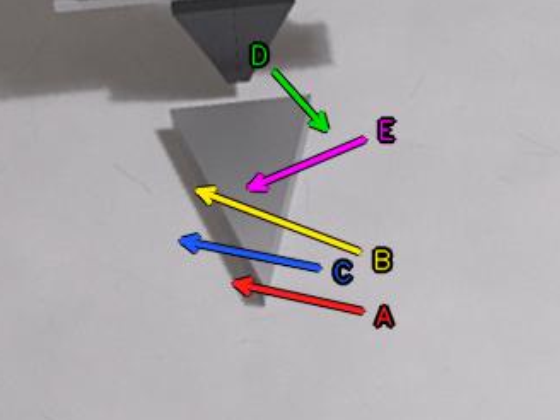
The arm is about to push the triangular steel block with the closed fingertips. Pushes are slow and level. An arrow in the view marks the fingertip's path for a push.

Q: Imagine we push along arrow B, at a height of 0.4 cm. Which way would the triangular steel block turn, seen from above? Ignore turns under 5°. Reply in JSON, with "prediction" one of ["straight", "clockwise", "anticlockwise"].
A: {"prediction": "clockwise"}

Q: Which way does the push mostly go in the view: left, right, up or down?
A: left

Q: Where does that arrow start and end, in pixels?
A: From (358, 251) to (198, 190)
